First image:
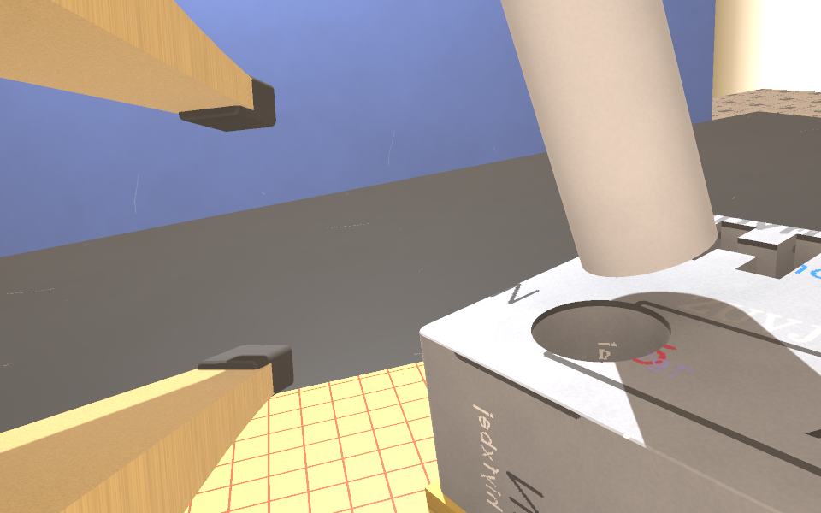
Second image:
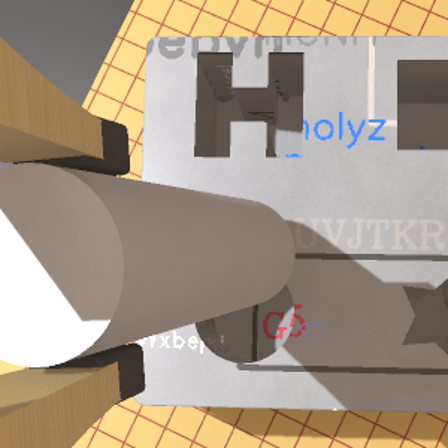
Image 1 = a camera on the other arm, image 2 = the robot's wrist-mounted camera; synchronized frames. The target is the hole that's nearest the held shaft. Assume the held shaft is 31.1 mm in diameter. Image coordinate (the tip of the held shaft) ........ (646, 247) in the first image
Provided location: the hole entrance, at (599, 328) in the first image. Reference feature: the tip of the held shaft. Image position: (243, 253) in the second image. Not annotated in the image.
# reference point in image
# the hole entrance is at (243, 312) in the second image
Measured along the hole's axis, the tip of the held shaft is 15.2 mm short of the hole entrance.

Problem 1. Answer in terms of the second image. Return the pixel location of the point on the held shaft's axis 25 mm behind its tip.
(215, 254)

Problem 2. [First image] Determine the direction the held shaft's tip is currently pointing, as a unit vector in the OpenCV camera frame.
[0.35, 0.90, 0.27]

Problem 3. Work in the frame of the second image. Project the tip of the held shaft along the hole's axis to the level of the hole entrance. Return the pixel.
(249, 259)

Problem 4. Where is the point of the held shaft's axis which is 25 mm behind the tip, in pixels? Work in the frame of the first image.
(619, 147)

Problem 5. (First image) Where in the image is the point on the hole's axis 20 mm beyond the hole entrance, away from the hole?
(596, 247)

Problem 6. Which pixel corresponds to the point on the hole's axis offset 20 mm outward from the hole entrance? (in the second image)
(235, 308)

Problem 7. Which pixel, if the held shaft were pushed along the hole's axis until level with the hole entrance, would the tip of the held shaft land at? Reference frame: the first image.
(646, 305)

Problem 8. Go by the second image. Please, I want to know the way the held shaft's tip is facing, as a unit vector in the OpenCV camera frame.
[0.24, -0.06, 0.97]

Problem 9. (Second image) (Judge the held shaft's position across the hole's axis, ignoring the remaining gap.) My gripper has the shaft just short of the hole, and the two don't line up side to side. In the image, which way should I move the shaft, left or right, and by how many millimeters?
Left, 1.5 mm

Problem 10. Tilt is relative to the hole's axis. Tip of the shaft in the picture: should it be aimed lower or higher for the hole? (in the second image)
lower

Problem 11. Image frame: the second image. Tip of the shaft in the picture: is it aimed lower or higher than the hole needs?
higher

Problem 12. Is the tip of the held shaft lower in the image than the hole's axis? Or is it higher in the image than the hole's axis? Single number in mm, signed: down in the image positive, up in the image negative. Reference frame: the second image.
-16.5

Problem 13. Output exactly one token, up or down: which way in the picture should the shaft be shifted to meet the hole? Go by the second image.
down

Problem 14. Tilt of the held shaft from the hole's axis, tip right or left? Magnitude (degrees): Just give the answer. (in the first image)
13° right

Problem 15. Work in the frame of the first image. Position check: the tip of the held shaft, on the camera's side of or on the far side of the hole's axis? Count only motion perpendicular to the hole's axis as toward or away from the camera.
Far side

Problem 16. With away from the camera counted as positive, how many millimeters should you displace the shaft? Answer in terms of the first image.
-12.6 mm
